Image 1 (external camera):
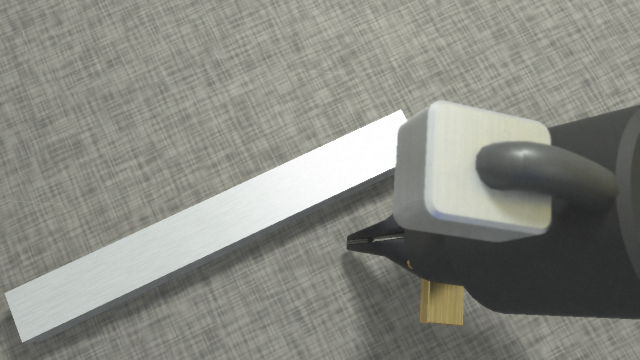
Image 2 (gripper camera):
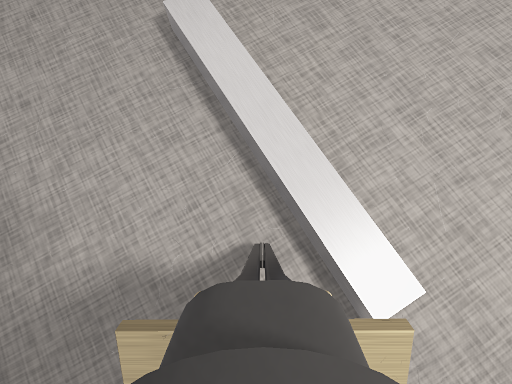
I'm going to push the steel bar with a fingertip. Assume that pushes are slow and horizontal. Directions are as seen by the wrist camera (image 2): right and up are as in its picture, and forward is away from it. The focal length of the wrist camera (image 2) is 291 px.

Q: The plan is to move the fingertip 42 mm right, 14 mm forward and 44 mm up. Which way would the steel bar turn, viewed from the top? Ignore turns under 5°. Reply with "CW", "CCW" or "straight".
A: CCW
